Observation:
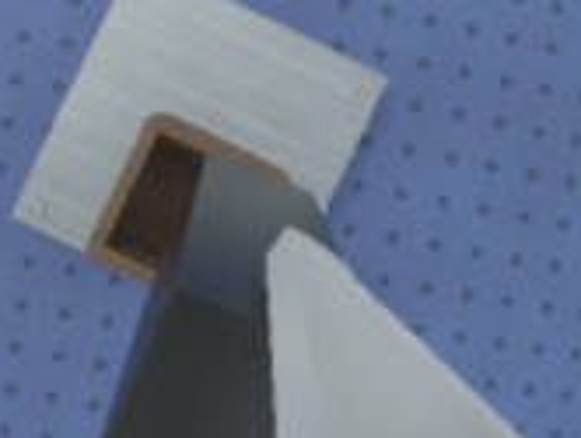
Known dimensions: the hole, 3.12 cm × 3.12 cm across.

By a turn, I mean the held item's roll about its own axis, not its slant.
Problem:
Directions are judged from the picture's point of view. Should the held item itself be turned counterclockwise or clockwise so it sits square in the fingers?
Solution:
clockwise

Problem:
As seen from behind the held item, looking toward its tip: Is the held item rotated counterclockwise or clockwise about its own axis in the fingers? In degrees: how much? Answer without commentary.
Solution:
counterclockwise, 10 degrees

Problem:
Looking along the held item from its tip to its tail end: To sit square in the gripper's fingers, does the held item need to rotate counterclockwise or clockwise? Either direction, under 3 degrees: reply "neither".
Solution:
counterclockwise

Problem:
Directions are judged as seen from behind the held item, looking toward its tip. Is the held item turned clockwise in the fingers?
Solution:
no
